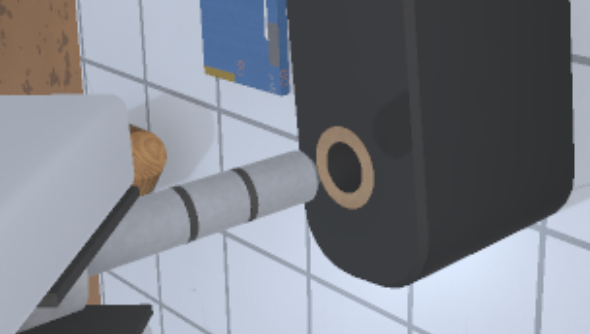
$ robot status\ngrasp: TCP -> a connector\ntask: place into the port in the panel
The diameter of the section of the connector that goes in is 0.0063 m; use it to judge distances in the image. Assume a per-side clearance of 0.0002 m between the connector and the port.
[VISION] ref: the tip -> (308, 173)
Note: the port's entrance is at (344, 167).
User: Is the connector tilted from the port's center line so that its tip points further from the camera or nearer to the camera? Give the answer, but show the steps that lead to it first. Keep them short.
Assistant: If it were straight, the connector would be seen about 53° from end-on
It's seen about 59° from end-on
Its rear end leans 59 - 53 = 6° further from the camera, so its tip points nearer to the camera
Final answer: nearer
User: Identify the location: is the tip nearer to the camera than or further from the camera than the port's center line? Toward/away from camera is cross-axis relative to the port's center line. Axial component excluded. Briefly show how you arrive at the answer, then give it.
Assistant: Tip at (308, 173), port at (344, 167)
Gap along the axis ≈ 7.1 mm
Pushed straight in, it lands at (351, 158)
Its miss has a component of 9.5 px nearer to the camera
Scale that way ≈ 5.02 px/mm
Offset = 9.5 / 5.02 = 1.9 mm
Final answer: nearer
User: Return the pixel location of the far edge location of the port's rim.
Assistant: (328, 172)
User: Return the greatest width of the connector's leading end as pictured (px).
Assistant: 37 px
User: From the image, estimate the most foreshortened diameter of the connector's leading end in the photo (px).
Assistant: 19 px
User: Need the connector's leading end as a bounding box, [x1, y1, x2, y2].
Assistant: [297, 155, 318, 191]
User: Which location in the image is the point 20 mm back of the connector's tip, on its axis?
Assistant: (154, 223)
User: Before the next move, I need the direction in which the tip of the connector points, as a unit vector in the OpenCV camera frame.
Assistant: [0.74, -0.21, 0.64]
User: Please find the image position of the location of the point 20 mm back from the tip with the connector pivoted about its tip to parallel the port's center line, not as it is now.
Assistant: (162, 222)
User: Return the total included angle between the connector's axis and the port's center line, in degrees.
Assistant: 6°
